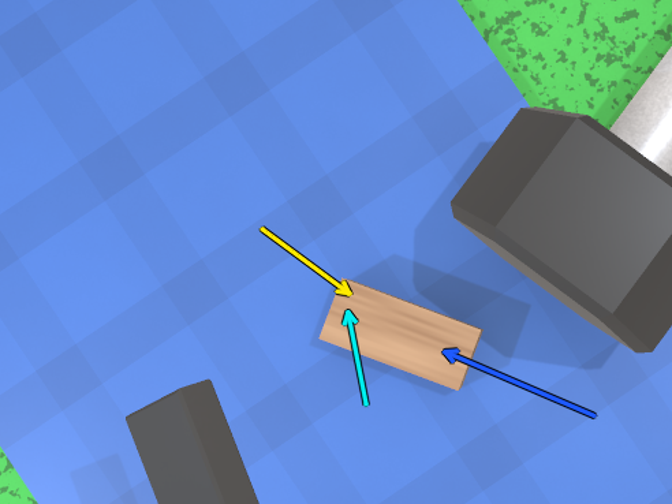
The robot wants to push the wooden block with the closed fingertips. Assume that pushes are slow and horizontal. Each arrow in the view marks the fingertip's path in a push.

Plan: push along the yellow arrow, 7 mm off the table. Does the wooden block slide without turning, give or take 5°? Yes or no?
Yes
